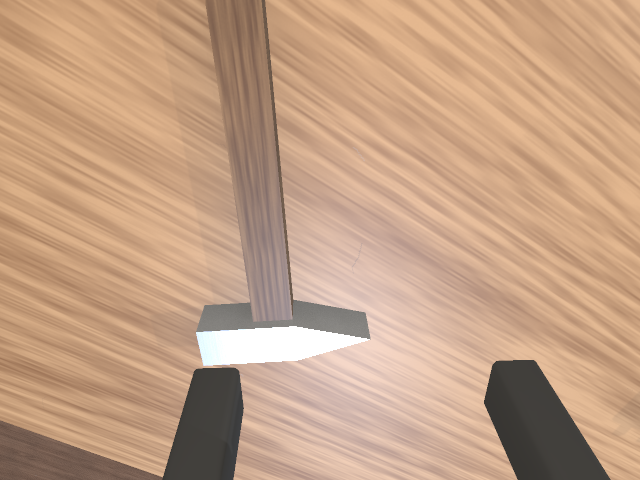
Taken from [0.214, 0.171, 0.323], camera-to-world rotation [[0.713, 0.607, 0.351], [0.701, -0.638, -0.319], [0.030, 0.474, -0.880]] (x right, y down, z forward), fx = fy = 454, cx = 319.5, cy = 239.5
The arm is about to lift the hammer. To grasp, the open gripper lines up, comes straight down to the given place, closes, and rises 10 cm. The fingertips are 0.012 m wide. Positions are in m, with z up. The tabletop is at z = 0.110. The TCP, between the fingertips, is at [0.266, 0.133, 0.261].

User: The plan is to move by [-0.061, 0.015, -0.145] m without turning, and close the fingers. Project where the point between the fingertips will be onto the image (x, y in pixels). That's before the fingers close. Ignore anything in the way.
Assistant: [250, 24]

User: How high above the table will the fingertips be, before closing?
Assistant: 0.006 m

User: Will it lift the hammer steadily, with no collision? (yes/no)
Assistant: no

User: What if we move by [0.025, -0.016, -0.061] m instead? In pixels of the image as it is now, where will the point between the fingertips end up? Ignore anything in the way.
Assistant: [359, 307]

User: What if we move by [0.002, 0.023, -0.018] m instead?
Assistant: [442, 261]
